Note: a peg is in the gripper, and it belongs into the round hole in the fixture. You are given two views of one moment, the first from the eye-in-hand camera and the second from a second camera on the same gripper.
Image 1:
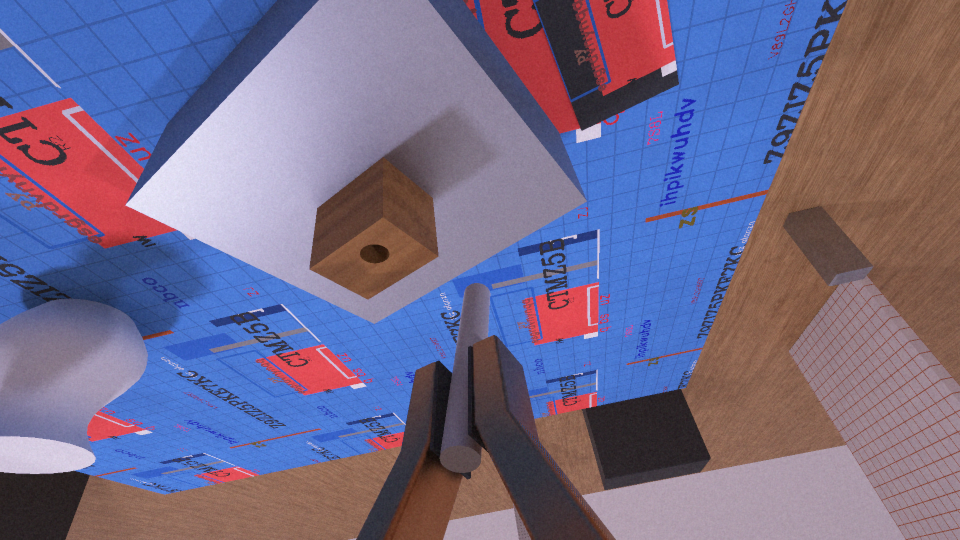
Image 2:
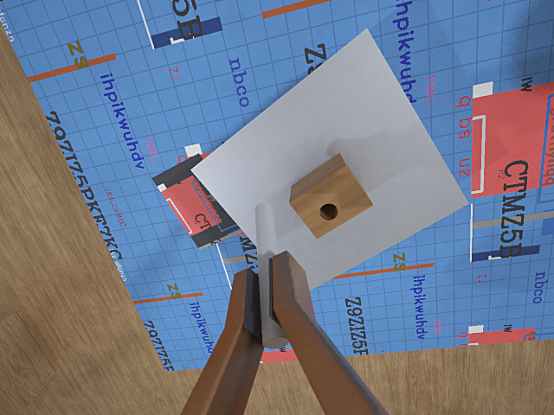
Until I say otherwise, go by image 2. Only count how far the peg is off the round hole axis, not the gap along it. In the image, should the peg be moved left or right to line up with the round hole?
Right
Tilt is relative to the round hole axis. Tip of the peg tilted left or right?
Left
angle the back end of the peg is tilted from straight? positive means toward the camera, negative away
-21°
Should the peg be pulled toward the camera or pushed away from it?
pushed
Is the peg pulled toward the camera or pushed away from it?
pulled
